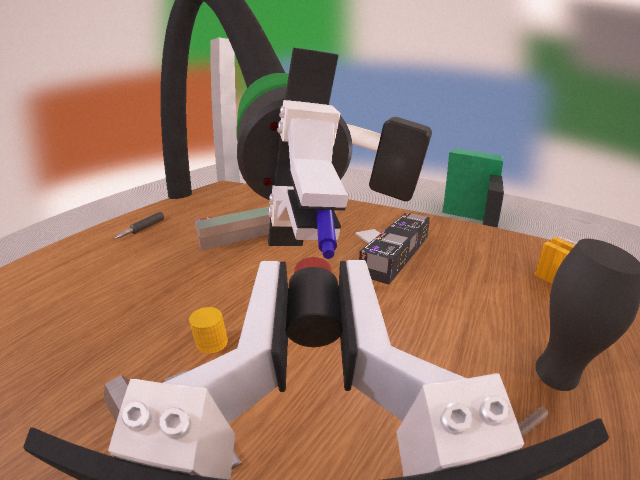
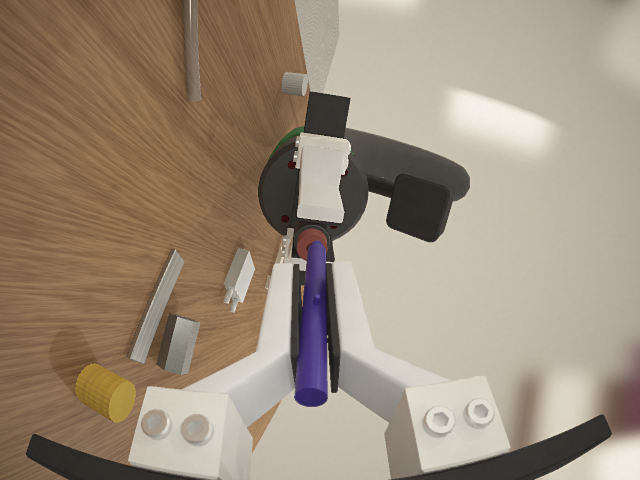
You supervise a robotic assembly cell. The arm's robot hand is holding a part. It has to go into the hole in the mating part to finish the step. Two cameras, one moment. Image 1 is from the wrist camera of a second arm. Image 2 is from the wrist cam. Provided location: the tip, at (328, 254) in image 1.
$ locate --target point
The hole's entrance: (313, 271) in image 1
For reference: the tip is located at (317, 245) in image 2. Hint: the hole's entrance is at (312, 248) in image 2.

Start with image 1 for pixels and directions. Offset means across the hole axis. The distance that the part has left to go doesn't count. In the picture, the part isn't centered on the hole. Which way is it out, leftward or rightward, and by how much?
Rightward, 5.3 mm
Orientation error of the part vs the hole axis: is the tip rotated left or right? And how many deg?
right, 1 deg
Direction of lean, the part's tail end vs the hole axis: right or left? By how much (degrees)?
left, 1 deg
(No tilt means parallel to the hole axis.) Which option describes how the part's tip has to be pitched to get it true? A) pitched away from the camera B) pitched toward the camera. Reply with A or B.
A
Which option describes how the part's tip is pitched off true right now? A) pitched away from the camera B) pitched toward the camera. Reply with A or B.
B
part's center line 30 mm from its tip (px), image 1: (324, 211)
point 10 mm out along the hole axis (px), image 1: (312, 252)
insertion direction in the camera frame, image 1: [0.03, 0.59, -0.80]
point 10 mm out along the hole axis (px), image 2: (312, 260)
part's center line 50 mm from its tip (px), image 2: (313, 341)
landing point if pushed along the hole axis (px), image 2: (316, 236)
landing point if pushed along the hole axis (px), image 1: (329, 269)
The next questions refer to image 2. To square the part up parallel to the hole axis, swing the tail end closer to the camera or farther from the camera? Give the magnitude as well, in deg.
0 deg
